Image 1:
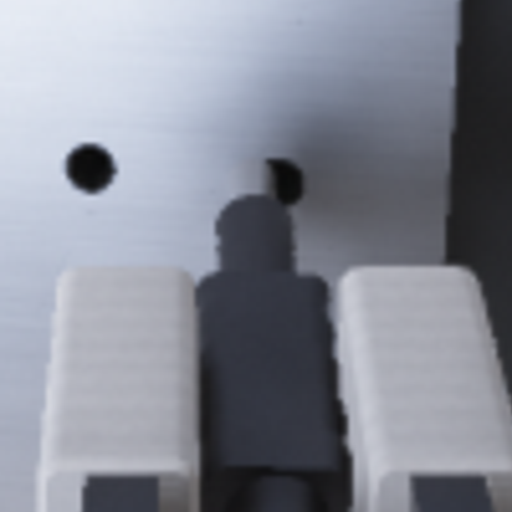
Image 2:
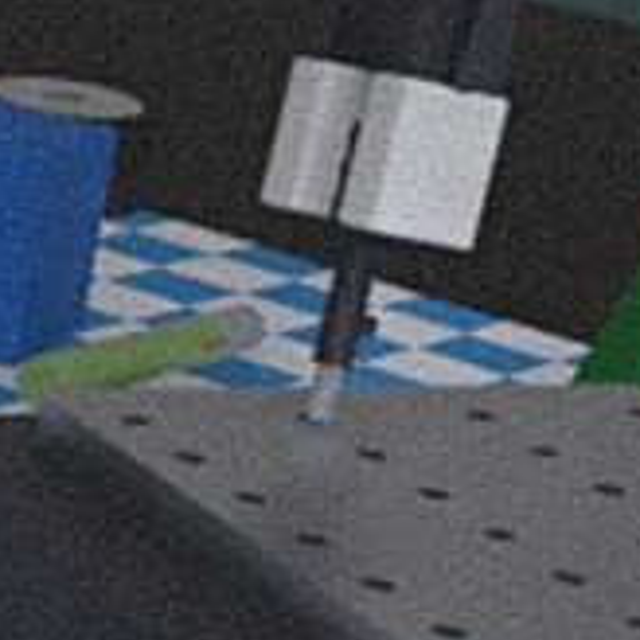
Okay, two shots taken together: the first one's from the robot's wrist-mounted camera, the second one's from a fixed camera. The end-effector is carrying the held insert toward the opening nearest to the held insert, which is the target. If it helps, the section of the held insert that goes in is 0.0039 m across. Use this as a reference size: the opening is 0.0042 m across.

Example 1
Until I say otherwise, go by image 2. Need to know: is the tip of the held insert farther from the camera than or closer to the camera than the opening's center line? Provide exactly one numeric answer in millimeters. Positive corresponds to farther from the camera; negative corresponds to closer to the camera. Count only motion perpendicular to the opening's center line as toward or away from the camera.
-2
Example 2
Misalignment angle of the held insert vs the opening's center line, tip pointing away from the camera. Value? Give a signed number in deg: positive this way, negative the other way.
-11.7
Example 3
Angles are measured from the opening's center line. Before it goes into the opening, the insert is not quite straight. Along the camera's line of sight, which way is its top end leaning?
Away from the camera
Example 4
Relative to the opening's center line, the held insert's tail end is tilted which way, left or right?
Right
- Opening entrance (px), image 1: (278, 183)
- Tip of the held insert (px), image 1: (250, 178)
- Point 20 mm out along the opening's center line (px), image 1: (257, 274)
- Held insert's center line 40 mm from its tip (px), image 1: (273, 480)
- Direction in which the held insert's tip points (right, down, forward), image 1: [0.00, -0.30, 0.95]
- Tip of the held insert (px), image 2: (317, 419)
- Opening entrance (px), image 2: (311, 417)
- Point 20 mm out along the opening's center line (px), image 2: (336, 289)
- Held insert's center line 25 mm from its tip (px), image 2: (358, 255)
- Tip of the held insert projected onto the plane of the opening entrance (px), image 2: (316, 423)
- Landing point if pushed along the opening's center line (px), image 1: (251, 176)
